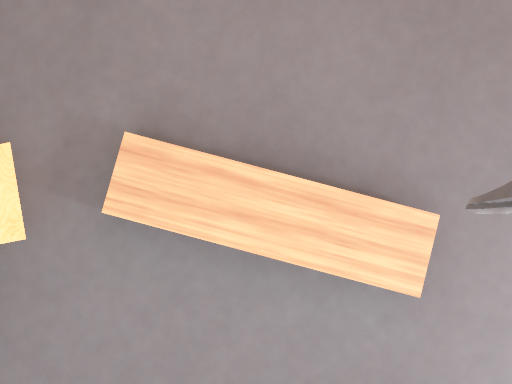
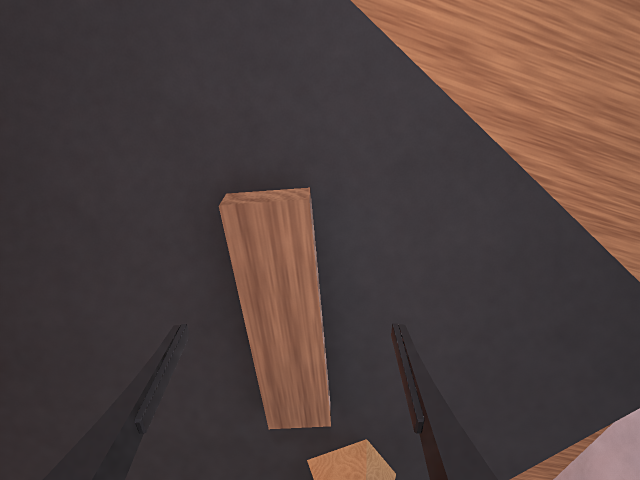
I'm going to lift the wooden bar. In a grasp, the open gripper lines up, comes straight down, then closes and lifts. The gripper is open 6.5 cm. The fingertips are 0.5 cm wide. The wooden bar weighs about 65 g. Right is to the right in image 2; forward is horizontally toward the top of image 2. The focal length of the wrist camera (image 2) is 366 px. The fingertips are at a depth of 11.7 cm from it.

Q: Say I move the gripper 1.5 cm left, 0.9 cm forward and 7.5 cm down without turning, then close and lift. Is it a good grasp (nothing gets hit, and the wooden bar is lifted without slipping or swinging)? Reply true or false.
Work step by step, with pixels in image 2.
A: Open fingertips: (203, 210) and (336, 210)
Their height above the table: 0.8 cm
Way in: clear.
The fingers overlap it by 0.8 cm from their tips.
Width at the pads: 4.2 cm
Once gripped, the pads press on it head-on.
Weight: about 65 g
Center of mass: (286, 326), 7.4 cm horizontally from the middle of where it's gripped
The pads can hold that.
Answer: true
